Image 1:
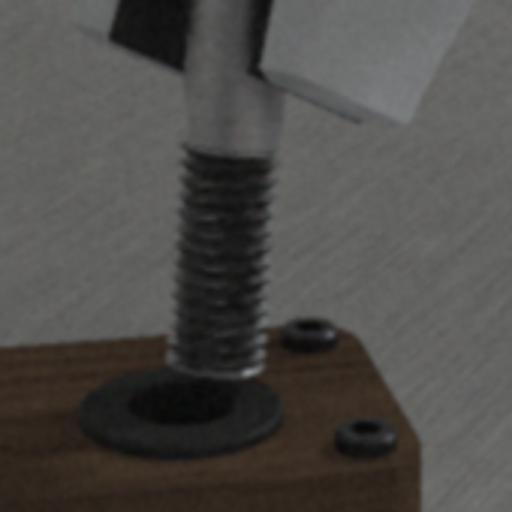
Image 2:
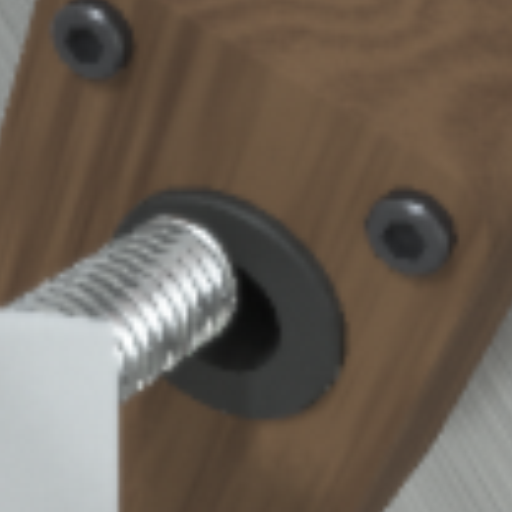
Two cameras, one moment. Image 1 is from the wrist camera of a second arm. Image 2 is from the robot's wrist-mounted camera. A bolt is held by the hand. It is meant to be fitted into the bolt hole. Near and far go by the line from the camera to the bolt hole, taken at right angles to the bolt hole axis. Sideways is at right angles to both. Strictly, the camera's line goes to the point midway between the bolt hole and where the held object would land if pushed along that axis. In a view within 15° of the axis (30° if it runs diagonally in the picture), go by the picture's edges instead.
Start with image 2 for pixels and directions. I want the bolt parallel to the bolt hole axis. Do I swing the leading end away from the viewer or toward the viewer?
Toward
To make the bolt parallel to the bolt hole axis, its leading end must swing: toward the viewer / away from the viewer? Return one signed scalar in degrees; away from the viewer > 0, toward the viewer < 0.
-5
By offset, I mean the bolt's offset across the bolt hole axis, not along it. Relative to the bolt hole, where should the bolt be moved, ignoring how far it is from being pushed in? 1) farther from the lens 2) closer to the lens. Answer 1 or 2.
1
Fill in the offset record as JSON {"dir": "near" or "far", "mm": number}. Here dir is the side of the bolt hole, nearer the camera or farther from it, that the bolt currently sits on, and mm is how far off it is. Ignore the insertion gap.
{"dir": "near", "mm": 3.0}
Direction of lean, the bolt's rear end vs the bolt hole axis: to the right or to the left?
Left
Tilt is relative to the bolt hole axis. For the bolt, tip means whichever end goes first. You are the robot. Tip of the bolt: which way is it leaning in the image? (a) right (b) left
a
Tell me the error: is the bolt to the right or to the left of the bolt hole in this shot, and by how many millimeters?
To the left, 3.7 millimeters
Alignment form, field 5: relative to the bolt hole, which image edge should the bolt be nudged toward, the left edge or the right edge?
Right edge
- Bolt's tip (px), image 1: [214, 367]
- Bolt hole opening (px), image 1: [181, 404]
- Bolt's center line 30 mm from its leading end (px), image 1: [237, 60]
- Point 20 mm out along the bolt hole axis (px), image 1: [174, 208]
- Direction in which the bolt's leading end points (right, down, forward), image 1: [-0.11, 0.93, 0.36]
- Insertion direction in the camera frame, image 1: [-0.02, 0.88, 0.48]
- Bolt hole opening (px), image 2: [217, 312]
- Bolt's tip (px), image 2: [183, 276]
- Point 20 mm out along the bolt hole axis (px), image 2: [71, 467]
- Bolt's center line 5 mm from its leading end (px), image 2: [144, 302]
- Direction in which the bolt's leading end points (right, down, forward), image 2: [0.59, -0.34, 0.73]
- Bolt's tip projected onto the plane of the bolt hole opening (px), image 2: [200, 259]
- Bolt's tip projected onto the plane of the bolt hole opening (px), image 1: [215, 390]
